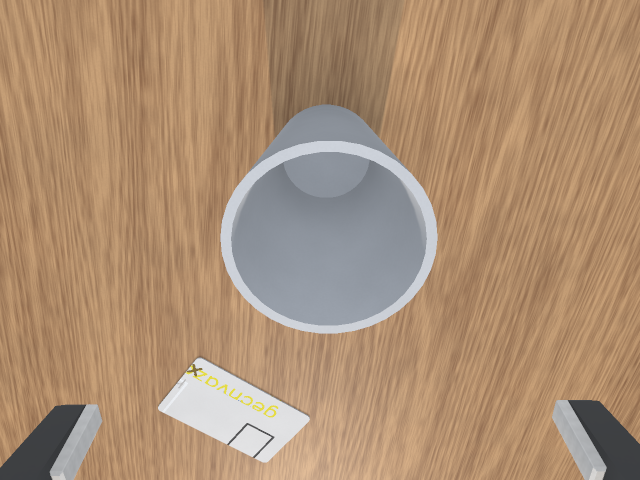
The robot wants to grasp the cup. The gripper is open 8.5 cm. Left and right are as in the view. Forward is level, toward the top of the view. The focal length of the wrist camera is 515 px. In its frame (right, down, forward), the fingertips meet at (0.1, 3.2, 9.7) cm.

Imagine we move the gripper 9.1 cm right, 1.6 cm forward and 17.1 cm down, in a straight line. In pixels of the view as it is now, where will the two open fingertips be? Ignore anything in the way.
(426, 114) and (608, 112)

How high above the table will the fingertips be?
0.6 cm

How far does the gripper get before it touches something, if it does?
About 13.6 cm
